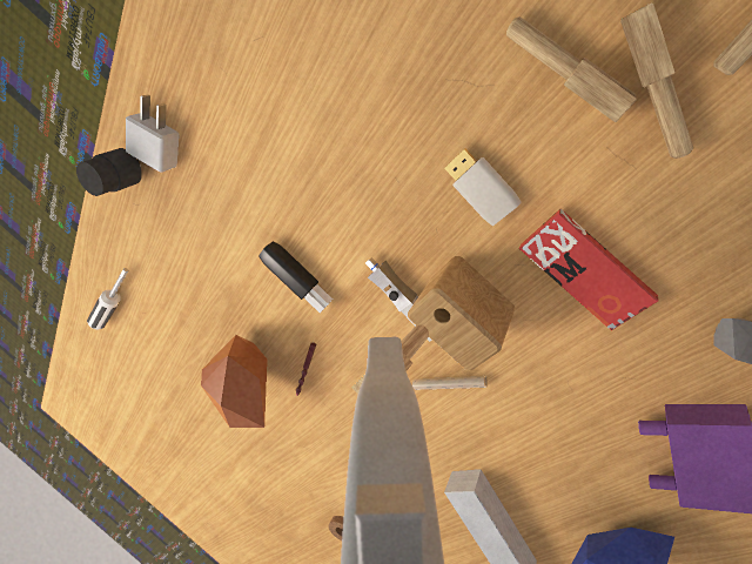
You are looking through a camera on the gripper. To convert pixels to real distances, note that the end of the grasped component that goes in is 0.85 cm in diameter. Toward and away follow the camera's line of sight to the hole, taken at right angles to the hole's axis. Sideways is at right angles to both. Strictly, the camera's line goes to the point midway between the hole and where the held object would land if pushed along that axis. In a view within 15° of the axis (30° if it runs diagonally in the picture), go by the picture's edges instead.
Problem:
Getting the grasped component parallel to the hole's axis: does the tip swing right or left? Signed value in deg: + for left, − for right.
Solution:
5
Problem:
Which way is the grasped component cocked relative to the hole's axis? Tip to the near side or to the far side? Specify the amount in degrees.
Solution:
far side, 10°
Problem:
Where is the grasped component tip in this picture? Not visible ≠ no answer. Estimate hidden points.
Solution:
[421, 331]
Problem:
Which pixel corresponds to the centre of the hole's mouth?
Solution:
[442, 315]
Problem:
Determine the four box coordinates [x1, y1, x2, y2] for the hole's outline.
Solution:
[433, 308, 450, 323]
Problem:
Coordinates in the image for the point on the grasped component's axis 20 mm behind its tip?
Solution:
[406, 348]
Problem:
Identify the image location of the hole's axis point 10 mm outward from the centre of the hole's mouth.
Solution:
[436, 326]
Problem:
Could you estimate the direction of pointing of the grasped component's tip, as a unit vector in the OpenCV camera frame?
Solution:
[0.42, -0.31, 0.86]
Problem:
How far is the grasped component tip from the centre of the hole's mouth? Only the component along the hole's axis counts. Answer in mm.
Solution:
18.6 mm
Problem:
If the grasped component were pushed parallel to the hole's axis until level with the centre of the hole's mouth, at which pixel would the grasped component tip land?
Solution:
[433, 312]
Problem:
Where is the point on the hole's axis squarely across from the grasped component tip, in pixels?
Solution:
[430, 335]
